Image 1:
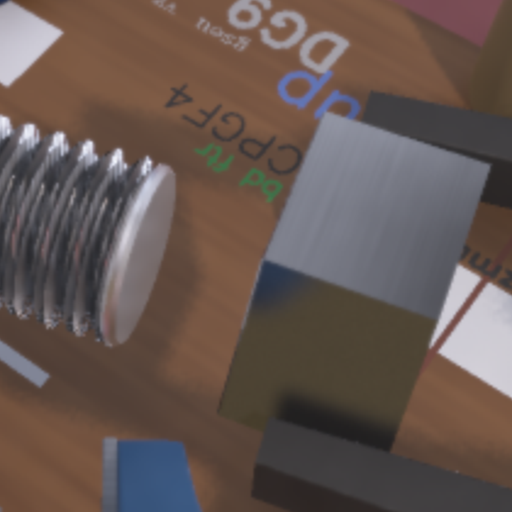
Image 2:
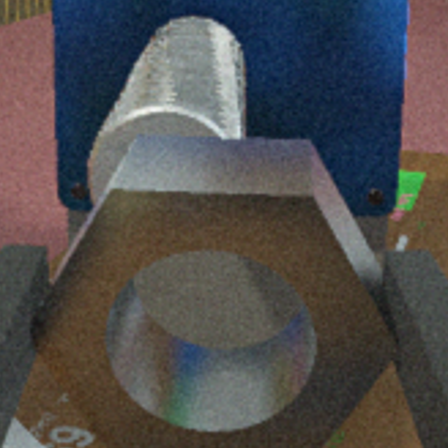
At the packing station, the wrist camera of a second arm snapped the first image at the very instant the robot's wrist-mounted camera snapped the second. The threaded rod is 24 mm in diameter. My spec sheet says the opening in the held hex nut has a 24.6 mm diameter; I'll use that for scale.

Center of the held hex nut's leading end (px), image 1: (277, 265)
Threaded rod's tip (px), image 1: (146, 257)
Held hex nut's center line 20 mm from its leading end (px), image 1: (430, 319)
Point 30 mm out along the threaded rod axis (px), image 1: (388, 332)
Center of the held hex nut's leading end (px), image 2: (221, 271)
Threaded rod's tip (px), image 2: (164, 182)
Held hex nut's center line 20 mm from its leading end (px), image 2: (210, 343)
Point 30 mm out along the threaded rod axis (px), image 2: (144, 264)
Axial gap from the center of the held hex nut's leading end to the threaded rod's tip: 14.4 mm
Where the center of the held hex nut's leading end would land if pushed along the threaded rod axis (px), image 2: (223, 231)
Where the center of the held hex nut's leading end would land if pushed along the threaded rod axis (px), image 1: (170, 233)
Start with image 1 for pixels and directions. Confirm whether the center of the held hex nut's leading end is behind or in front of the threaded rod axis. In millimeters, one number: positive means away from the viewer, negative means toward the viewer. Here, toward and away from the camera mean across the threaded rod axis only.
11.0
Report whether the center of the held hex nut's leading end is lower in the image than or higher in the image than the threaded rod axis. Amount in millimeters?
Higher, 3.8 mm
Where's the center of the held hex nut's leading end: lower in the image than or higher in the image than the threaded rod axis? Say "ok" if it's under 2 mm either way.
Higher
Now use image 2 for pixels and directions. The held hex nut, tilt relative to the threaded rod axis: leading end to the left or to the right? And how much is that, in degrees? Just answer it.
Right, 2°
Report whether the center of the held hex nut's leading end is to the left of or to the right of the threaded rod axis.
Right
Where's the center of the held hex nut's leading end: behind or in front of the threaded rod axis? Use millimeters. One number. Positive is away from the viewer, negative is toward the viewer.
6.4
